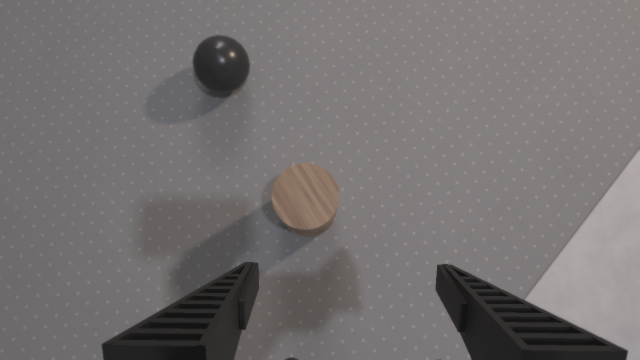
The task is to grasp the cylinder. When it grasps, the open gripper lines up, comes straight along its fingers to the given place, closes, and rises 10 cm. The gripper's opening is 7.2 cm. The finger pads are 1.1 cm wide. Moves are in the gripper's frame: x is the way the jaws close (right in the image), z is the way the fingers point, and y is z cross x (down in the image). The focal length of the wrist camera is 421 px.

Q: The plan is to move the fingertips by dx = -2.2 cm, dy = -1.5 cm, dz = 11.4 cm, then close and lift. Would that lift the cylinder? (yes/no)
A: yes

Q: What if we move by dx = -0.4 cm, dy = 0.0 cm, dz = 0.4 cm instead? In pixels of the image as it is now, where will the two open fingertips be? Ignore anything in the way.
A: (250, 271) and (423, 273)

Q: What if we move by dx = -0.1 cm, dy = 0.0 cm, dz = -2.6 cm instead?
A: (245, 308) and (453, 311)

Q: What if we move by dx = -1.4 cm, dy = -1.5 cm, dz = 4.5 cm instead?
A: (244, 208) and (387, 209)

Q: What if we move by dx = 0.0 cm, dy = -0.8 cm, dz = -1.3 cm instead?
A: (254, 269) and (446, 271)

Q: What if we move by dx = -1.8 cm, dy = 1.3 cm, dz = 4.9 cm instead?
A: (239, 256) and (375, 258)

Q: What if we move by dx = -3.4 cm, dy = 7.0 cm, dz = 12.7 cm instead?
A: (241, 286) and (339, 287)

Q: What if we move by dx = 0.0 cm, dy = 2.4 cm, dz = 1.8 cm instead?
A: (266, 305) and (422, 307)

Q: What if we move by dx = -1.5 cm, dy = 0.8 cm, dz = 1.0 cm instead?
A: (228, 281) and (393, 282)
